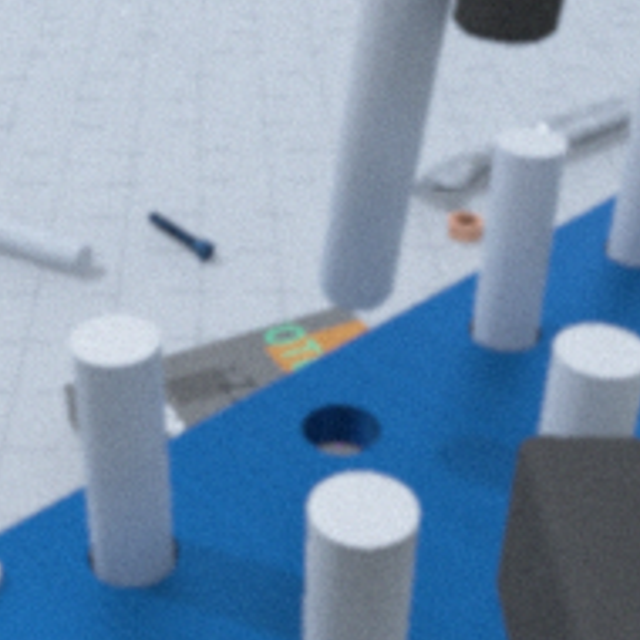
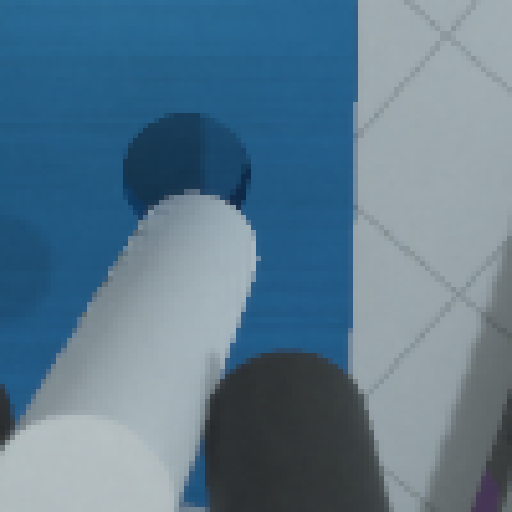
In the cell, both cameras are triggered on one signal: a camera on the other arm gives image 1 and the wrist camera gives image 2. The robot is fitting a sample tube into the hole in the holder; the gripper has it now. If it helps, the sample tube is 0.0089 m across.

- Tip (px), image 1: [354, 290]
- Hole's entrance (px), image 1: [340, 428]
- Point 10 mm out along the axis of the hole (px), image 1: [344, 364]
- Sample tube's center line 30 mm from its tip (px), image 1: [394, 58]
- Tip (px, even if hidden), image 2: [195, 251]
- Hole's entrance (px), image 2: [186, 175]
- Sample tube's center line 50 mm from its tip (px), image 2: [89, 484]
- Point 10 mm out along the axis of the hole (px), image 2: [190, 203]
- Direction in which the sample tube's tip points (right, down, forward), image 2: [0.10, -0.04, 0.99]
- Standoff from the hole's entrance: 20.2 mm
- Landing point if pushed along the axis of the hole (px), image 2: [186, 189]
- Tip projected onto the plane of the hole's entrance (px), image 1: [347, 424]
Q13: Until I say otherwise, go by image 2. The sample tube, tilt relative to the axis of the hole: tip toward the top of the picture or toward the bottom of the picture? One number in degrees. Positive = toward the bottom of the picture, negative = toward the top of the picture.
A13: +1
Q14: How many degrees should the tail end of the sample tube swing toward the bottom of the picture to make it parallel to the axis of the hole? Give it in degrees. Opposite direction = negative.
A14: +1
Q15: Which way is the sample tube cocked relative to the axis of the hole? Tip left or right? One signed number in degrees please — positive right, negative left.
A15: +8
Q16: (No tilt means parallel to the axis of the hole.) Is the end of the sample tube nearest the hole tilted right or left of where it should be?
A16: right
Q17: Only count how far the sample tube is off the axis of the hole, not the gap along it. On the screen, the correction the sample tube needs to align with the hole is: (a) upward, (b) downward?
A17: (a) upward
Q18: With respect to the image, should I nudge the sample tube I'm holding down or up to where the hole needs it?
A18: up
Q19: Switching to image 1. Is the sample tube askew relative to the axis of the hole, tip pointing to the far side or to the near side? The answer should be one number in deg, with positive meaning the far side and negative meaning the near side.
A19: +6
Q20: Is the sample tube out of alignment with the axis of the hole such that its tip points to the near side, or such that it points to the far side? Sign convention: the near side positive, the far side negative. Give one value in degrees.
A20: -6
